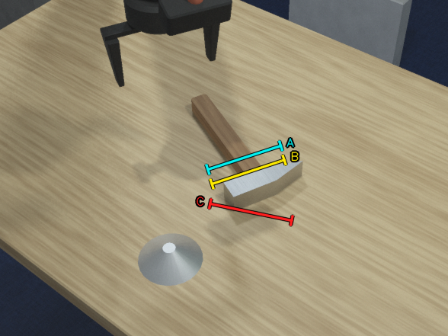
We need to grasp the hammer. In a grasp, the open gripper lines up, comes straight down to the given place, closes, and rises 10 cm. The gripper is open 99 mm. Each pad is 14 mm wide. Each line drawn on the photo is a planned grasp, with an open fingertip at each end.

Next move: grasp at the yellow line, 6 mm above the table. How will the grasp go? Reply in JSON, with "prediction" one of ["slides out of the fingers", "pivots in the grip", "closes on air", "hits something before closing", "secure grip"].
{"prediction": "secure grip"}
